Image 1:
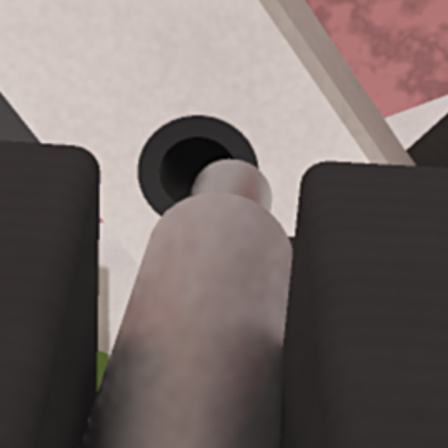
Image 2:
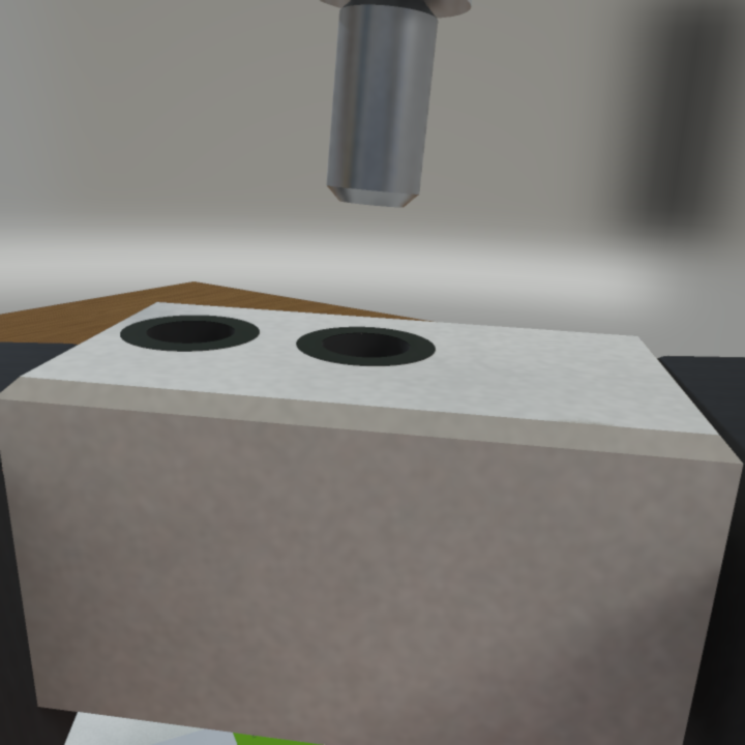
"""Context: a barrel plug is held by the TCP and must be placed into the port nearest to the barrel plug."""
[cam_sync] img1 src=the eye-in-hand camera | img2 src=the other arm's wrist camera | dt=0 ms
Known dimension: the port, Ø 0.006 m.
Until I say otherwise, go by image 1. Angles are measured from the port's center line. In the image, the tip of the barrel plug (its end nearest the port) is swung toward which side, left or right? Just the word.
right
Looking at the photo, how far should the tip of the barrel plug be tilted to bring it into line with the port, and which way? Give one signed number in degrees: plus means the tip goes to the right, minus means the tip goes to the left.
-4°
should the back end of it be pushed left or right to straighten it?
right
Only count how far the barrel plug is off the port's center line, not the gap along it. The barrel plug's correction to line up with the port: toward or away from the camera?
Away
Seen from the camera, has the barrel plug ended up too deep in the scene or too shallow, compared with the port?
Too shallow
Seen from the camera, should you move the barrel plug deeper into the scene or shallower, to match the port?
Deeper
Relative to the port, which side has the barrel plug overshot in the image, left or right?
Right
